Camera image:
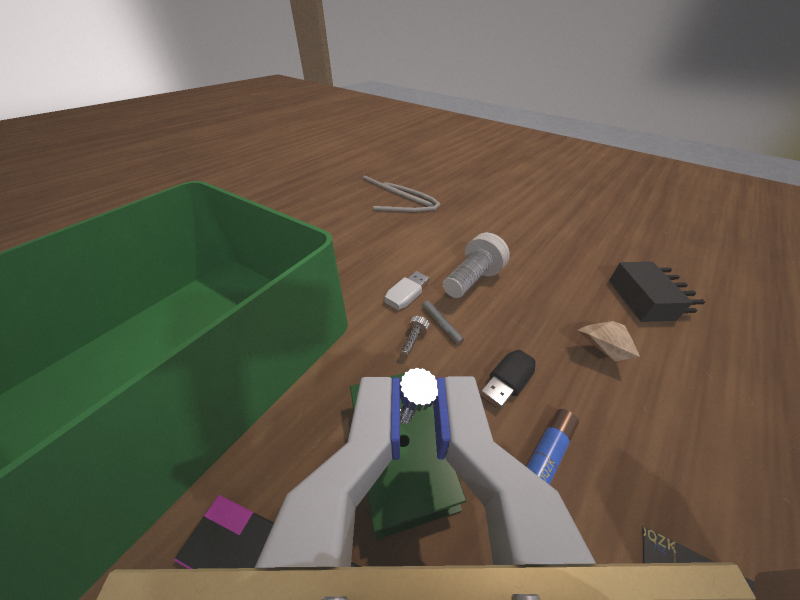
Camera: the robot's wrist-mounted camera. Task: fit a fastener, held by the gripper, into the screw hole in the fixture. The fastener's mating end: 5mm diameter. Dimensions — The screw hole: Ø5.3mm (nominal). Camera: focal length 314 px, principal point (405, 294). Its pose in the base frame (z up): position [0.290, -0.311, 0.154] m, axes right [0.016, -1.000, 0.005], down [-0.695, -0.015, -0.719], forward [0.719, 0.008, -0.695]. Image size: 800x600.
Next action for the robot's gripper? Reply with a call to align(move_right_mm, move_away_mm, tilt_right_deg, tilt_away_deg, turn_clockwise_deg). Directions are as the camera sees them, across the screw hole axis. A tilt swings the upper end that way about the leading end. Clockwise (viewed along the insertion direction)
align(-0.5, 1.8, -10, 4, 0)

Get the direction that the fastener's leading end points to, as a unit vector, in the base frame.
[0.06, 0.18, -0.98]

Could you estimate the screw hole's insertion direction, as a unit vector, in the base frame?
[0.00, 0.00, -1.00]

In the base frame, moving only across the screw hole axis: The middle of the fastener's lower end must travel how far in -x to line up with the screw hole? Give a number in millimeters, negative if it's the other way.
-1.8
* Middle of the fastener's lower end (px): (404, 417)
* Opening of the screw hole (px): (403, 440)
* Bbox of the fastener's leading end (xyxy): [398, 410, 411, 424]
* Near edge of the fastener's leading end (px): (404, 424)
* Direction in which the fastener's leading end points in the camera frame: [-0.18, 0.66, 0.73]
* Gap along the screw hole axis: 26.0 mm
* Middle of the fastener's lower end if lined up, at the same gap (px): (403, 412)
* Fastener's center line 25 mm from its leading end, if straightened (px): (405, 381)
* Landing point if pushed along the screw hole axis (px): (404, 445)
